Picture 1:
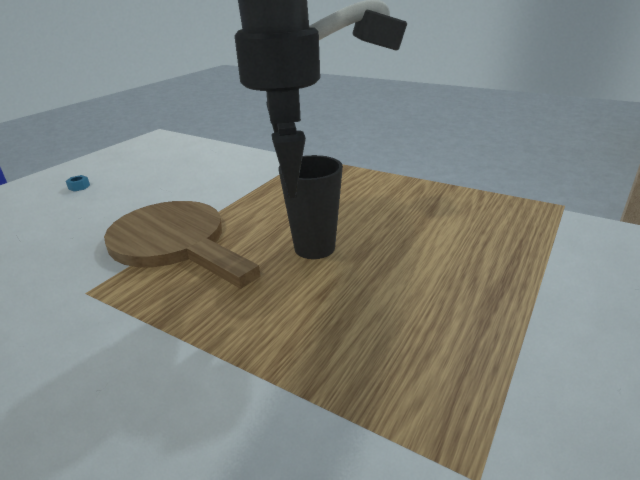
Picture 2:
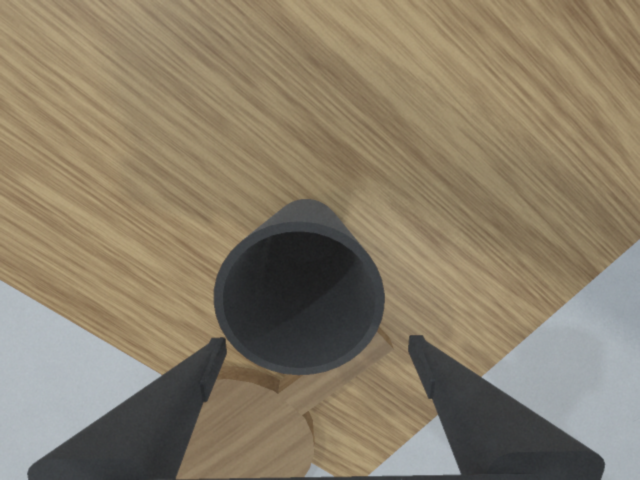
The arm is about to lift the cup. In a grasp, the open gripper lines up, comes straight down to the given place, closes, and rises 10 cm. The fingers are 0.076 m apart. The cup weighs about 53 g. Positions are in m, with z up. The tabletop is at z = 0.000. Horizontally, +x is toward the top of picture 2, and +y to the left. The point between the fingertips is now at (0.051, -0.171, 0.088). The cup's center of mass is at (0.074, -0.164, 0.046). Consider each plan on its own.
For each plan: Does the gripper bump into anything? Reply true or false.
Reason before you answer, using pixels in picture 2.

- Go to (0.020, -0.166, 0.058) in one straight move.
Path of the gripper's tip: (317, 344) to (309, 360)
Height above the table: 0.088 m to 0.058 m
Nothing is in the way.
Answer: false

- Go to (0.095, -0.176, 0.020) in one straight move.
Path of the gripper's tip: (317, 344) to (326, 207)
Height above the table: 0.088 m to 0.020 m
After 0.018 m, a finger hits the cup at (220, 328).
Answer: true

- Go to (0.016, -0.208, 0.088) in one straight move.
Path of the gripper's tip: (317, 344) to (401, 408)
Height above the table: 0.088 m to 0.088 m
Nothing is in the way.
Answer: false
